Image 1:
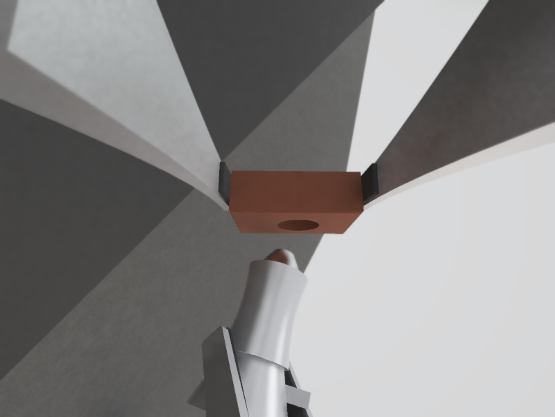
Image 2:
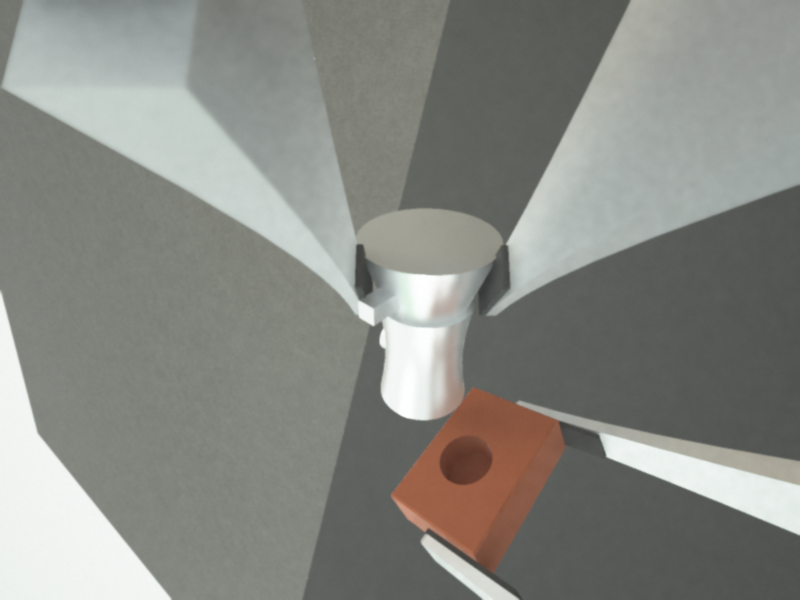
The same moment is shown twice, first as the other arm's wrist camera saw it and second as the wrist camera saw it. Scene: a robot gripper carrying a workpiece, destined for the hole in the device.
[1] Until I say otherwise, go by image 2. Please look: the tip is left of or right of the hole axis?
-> left
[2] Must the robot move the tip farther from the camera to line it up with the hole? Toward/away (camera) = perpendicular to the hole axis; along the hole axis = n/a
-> no
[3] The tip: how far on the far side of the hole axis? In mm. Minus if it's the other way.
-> +23.0
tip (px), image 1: x=283, y=254
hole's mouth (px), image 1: x=298, y=225
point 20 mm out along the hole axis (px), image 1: x=298, y=268
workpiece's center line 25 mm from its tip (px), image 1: x=271, y=298
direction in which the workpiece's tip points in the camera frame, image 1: [0.26, -0.80, 0.54]
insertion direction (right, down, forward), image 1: [0.01, -0.95, 0.31]
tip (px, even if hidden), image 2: x=421, y=407
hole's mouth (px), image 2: x=465, y=459
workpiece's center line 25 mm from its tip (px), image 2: x=423, y=361
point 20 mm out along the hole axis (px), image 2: x=448, y=426
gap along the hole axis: 9.8 mm
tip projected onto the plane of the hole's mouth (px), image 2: x=429, y=422
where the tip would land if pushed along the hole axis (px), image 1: x=284, y=236
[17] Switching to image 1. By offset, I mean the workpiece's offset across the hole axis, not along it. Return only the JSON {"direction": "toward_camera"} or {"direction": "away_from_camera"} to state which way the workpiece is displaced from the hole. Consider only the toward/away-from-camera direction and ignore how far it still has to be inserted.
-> {"direction": "away_from_camera"}
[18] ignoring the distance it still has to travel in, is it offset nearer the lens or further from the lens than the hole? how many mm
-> further from the lens, 22.6 mm
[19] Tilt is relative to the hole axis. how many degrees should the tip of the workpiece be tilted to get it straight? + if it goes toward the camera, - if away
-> +16°
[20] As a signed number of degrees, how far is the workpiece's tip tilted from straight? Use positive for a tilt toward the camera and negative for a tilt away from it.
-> -16°
